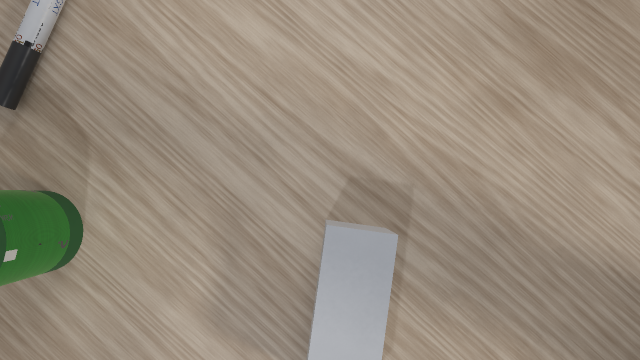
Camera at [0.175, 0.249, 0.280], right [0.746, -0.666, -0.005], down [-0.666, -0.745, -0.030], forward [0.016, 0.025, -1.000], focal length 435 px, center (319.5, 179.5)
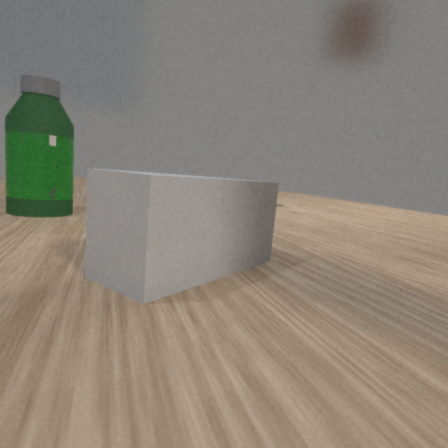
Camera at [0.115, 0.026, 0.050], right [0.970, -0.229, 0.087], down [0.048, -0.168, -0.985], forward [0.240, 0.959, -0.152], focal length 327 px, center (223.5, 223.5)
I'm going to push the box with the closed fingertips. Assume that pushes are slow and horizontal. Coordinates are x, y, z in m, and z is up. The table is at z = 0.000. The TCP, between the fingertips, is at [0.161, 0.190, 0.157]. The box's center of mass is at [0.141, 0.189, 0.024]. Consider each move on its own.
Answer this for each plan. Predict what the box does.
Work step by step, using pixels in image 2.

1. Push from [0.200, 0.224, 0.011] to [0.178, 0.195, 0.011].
Center of mass: [196, 223]
Path: [275, 238] to [258, 247]
Looking along the push, its line passes 0.026 m left of the center of mass.
Pushing on the left turns it clockwise.
Answer: It slides, and turns clockwise by about 15° (seen from above).

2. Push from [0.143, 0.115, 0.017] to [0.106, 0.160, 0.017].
Center of mass: [196, 223]
Path: [238, 284] to [117, 245]
Looking along the push, its line passes 0.046 m left of the center of mass.
Pushing on the left turns it clockwise.
Answer: It slides, and turns clockwise by about 25° (seen from above).

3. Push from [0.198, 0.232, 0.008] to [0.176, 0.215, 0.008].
Center of mass: [196, 223]
Path: [267, 239] to [243, 244]
The line of the push goes through the center of mass.
That leaves almost no lever to turn it.
Answer: It slides along with almost no turn.

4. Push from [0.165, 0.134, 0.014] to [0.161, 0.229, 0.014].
Center of mass: [196, 223]
Path: [278, 276] to [215, 229]
Looking along the push, its line passes 0.021 m right of the center of mass.
Pushing on the right turns it counterclockwise.
Answer: It slides, and turns counterclockwise by about 30° (seen from above).

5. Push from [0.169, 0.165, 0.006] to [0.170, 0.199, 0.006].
Center of mass: [196, 223]
Path: [259, 272] to [240, 253]
Looking along the push, its line passes 0.028 m right of the center of mass.
Pushing on the right turns it counterclockwise.
Answer: It slides, and turns counterclockwise by about 20° (seen from above).

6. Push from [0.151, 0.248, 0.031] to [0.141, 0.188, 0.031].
Center of mass: [196, 223]
Path: [198, 199] to [197, 209]
The line of the push goes through the center of mass.
The fingertip meets that side 49° from head-on, so it slides along it, and the force ends up left of the center of mass.
That turns it clockwise.
Answer: It slides, and turns clockwise by about 15° (seen from above).
